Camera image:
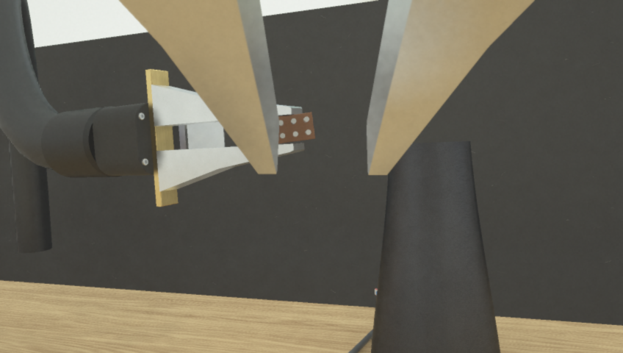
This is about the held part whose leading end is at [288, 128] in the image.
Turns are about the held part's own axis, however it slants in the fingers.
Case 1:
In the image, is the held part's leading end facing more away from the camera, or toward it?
toward

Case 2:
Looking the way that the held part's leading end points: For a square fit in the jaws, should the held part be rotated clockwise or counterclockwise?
counterclockwise
